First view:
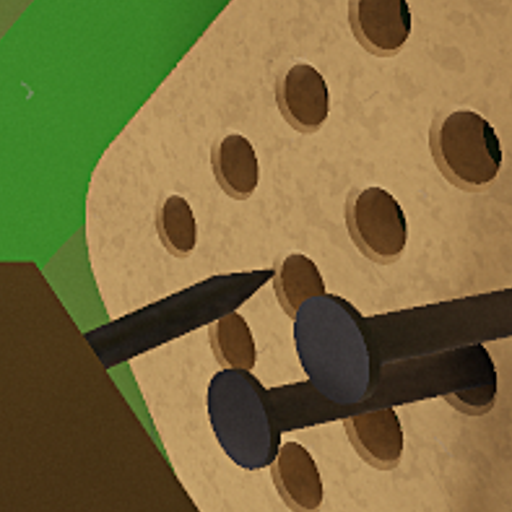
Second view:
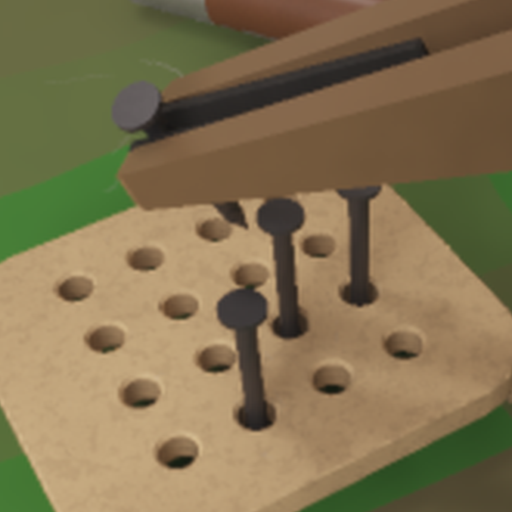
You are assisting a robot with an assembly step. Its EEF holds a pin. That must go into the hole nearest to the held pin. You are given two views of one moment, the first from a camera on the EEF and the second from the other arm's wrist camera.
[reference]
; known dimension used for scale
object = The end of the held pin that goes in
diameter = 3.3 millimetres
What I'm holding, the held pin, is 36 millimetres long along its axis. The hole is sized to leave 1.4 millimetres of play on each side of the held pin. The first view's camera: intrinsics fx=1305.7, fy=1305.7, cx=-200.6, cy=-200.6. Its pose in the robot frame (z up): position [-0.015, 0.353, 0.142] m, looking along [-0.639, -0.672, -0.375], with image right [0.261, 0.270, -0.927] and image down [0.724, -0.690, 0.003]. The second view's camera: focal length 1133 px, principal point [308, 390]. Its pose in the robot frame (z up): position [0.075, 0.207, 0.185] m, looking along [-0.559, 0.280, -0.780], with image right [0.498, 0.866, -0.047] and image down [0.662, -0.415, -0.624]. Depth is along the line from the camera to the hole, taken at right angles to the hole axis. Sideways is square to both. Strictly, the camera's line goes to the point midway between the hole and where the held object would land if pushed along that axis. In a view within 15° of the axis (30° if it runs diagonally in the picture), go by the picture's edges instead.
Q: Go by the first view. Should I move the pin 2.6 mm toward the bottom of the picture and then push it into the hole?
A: No. That move goes the wrong way. Swing the pin's back end 13° toward the top of the picture and 22° toward the viewer, pivoting on its tip. Move the pin 2.6 mm toward the top of the picture. Then guide it straight in.
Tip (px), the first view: [273, 271]
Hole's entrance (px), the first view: [375, 222]
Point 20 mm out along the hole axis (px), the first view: [197, 251]
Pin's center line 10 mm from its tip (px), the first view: [170, 317]
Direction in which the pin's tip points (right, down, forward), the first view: [0.93, -0.36, 0.11]
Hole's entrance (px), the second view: [251, 272]
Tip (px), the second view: [247, 228]
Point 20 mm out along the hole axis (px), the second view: [240, 182]
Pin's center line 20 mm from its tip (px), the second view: [189, 164]
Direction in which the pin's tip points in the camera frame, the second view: [0.37, 0.33, 0.87]
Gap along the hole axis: 12.7 mm
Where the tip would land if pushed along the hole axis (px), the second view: [253, 283]
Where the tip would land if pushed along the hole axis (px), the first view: [384, 252]

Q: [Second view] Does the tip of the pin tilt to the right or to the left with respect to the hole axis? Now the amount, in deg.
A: 21° right

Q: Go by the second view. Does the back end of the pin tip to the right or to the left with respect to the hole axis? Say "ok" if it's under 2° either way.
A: Left
